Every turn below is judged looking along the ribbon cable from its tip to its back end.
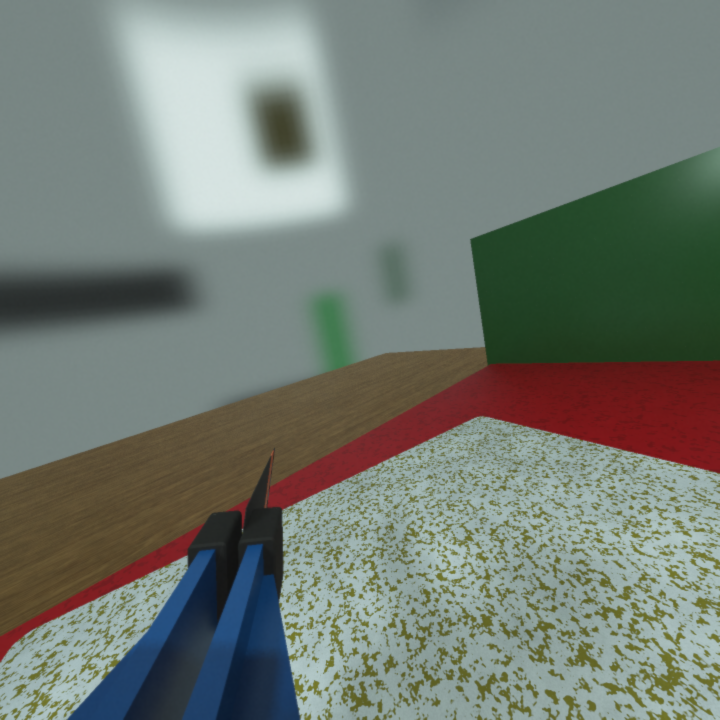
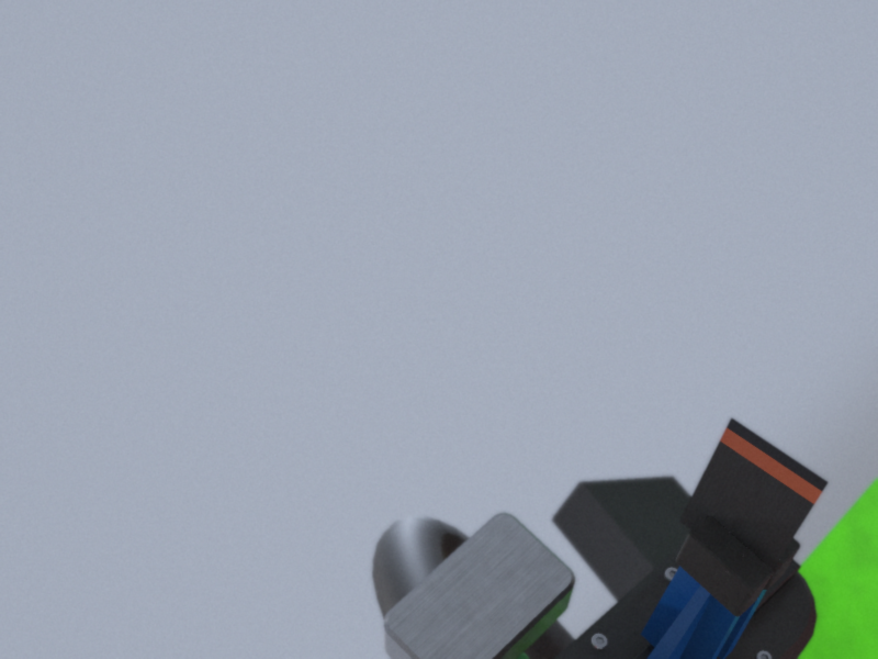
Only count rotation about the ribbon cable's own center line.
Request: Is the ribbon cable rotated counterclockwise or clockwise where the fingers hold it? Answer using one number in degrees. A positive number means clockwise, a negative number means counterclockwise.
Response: -8.6

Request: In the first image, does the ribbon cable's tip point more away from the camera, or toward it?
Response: away

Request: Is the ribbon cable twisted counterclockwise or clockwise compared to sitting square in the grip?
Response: counterclockwise
